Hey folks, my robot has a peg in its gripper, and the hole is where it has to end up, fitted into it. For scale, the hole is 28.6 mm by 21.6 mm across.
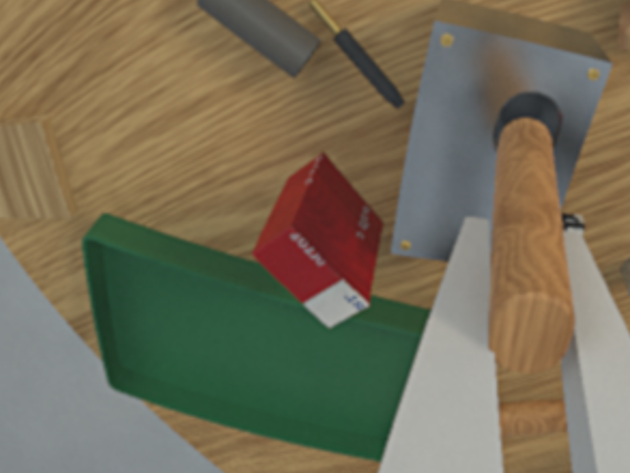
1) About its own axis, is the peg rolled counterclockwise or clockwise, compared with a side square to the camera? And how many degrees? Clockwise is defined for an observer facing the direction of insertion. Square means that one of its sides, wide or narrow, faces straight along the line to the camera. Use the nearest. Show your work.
Across its leading end, its midline runs from (500,146) to (545,153)
Square to the camera, that would run from (500,150) to (546,149)
So it's rolled about 12° clockwise
Answer: Clockwise, 12°

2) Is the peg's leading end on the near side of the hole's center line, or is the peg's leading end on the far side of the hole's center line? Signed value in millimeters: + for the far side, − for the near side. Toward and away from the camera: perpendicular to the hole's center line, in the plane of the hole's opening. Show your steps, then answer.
Leading end at (523,149), hole at (527,130)
Gap along the axis ≈ 3.2 mm
Pushed straight in, it lands at (522,145)
Its miss has a component of 14.3 px to the far side
Scale that way ≈ 2.46 px/mm
Offset = 14.3 / 2.46 = 5.8 mm
Answer: 5.8

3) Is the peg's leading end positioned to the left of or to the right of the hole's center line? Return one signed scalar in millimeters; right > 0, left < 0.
-2.8

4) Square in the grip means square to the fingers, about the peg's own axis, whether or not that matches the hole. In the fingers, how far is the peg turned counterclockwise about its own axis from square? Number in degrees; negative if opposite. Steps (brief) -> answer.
Across its leading end, its midline runs from (500,146) to (545,153)
Square in the fingers, that would run from (501,144) to (545,154)
So it's rolled about 4° counterclockwise
Answer: 4

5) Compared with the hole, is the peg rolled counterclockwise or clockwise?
Counterclockwise

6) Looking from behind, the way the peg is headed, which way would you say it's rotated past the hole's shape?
Counterclockwise.

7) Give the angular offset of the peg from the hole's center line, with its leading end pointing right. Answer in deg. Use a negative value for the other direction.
4

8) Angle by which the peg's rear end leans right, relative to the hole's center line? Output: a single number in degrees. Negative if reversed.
-4

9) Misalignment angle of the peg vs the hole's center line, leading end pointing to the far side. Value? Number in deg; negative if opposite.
2

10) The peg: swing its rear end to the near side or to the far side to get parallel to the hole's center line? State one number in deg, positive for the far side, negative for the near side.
2

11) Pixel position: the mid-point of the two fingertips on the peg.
(520,232)

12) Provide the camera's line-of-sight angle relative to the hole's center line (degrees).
26°

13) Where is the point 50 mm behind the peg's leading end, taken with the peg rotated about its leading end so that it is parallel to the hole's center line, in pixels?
(538,229)
